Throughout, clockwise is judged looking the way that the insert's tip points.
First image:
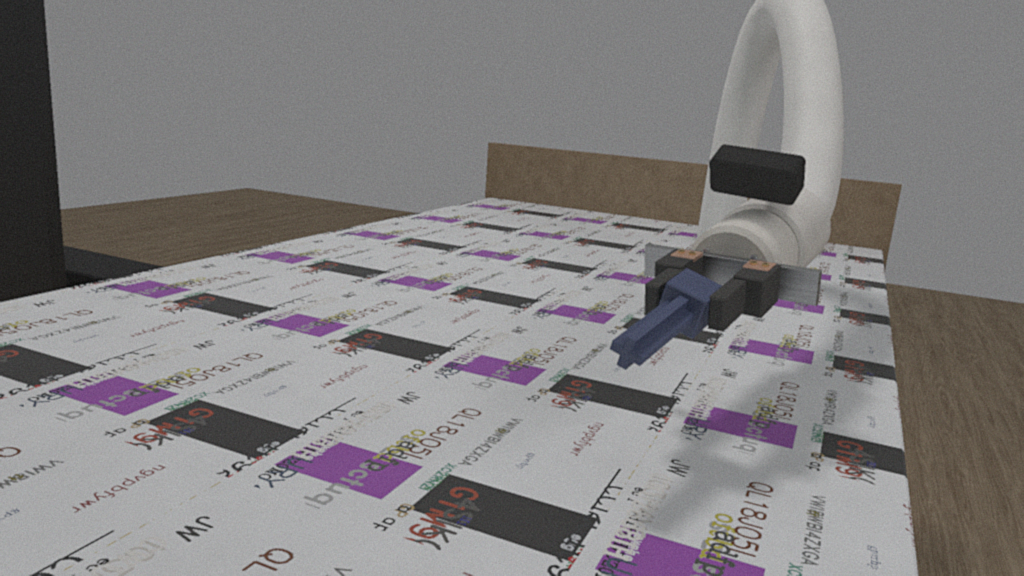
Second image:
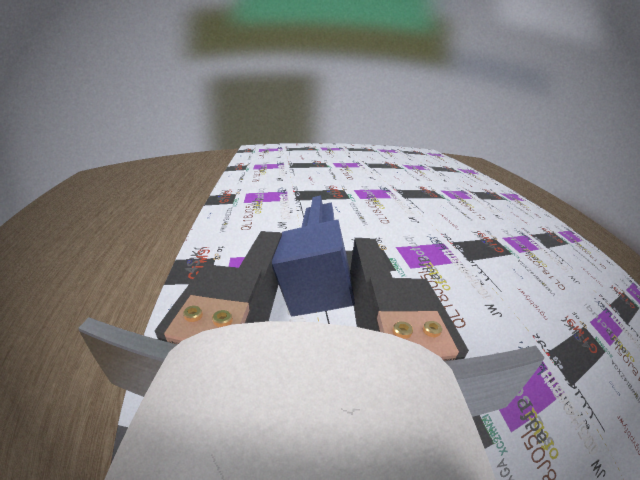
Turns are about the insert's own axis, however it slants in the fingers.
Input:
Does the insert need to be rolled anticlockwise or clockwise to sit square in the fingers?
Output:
clockwise
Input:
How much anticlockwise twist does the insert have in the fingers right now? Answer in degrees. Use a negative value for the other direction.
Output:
17
